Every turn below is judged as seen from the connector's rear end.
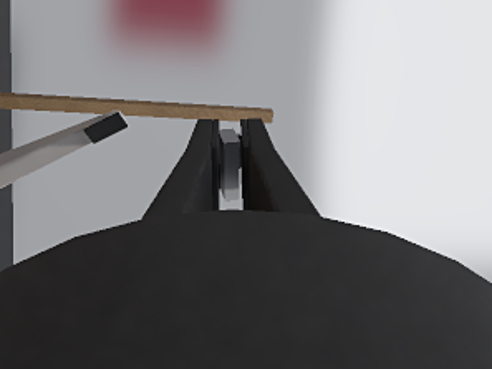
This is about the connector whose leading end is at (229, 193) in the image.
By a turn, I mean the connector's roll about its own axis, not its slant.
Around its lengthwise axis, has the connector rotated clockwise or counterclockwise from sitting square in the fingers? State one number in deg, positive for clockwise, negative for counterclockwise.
-10
